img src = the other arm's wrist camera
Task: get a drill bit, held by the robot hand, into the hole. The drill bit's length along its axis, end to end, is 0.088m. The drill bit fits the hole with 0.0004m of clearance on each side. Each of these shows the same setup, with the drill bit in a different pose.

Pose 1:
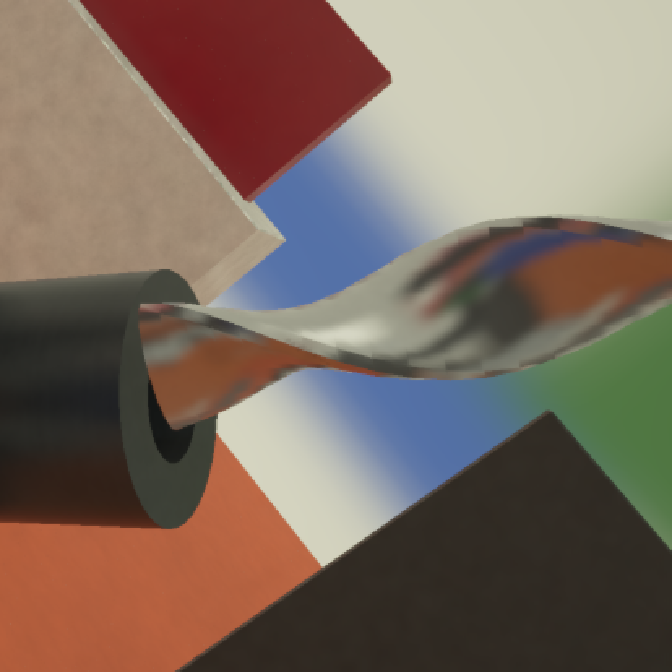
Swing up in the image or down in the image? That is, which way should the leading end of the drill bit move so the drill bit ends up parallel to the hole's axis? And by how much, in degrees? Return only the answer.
up, 9°
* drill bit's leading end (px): (159, 367)

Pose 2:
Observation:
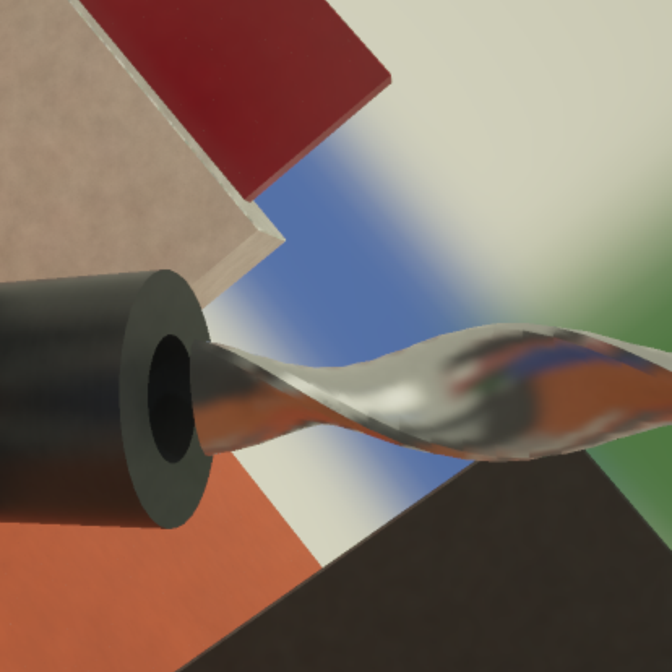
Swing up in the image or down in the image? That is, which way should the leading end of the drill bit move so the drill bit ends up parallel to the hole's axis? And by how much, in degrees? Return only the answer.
0°
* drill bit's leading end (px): (201, 398)

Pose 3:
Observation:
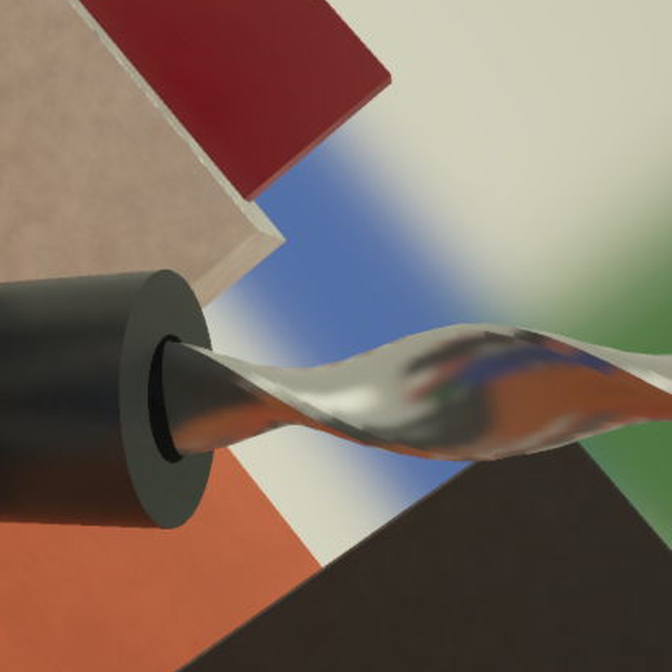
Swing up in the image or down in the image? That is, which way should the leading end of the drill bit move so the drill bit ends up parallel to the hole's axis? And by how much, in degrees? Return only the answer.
0°
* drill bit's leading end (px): (176, 398)

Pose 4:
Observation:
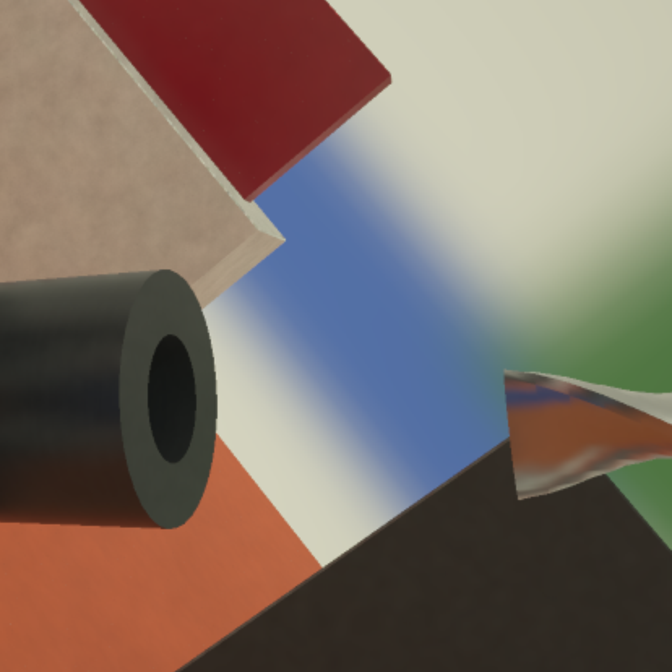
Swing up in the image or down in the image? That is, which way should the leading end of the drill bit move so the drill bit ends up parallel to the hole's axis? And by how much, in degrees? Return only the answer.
up, 4°
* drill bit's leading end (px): (511, 435)

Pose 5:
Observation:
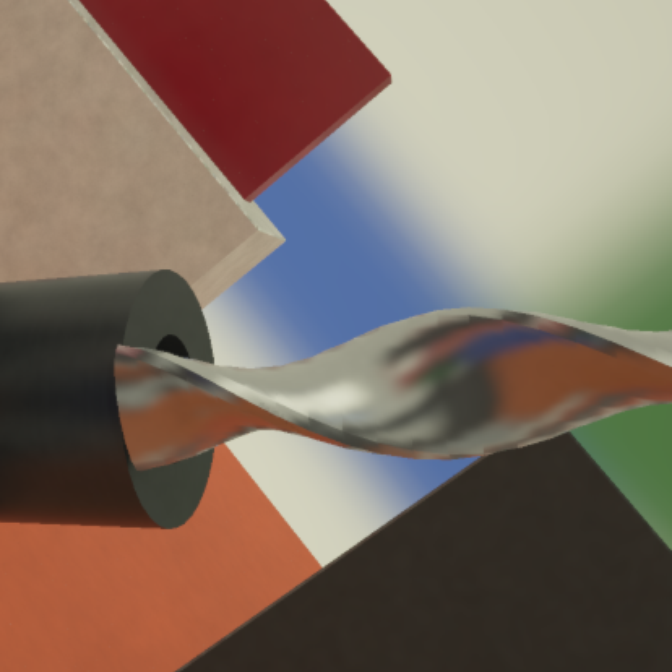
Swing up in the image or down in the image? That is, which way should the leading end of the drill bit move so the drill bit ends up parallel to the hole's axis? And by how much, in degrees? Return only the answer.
up, 3°
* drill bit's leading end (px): (129, 408)
